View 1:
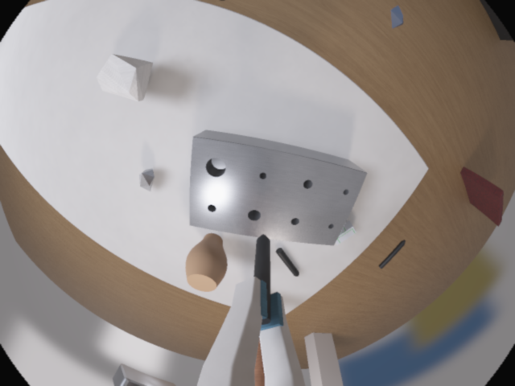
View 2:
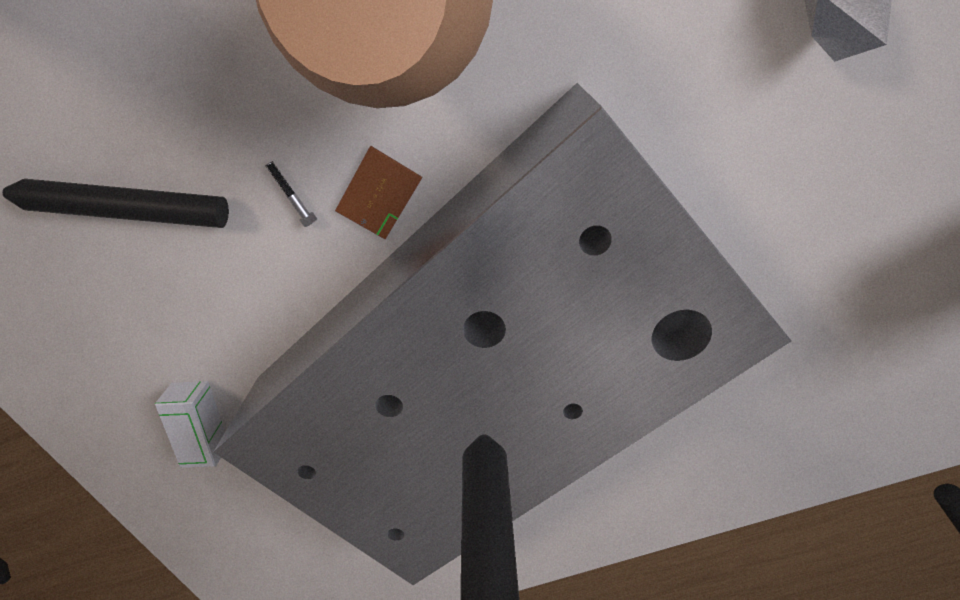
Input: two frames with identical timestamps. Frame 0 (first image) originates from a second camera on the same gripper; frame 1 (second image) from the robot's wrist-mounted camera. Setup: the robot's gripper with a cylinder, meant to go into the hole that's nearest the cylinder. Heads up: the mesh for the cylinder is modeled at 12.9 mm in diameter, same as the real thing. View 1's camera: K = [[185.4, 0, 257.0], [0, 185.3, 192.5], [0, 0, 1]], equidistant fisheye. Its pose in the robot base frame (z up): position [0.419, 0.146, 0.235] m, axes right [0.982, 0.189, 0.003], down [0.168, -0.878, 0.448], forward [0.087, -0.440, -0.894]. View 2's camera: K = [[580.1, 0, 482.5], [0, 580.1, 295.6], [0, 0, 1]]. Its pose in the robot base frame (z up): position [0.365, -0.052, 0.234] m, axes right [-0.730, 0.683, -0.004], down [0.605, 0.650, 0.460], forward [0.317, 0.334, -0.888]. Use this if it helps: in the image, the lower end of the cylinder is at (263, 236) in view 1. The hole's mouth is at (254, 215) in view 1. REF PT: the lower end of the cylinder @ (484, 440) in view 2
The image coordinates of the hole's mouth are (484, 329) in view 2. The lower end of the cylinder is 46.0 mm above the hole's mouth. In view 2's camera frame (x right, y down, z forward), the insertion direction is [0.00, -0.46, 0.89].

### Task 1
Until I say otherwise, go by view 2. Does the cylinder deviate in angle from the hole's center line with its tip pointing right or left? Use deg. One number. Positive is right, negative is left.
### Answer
-1
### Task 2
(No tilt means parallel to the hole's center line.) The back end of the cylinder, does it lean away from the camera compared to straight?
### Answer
No
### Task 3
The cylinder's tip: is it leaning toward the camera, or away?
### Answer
away
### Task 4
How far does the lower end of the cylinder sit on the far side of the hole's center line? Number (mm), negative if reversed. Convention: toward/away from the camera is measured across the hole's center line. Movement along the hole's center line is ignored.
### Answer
12
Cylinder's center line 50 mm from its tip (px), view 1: (262, 277)
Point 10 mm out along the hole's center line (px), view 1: (254, 220)
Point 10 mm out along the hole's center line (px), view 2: (484, 344)
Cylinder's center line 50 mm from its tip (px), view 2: (489, 587)
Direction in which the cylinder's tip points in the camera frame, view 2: [-0.02, -0.43, 0.90]
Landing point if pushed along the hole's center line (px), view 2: (484, 356)
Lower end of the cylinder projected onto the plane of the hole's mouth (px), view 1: (262, 210)
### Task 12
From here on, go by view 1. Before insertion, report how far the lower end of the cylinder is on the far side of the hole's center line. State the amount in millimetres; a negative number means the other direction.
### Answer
-7
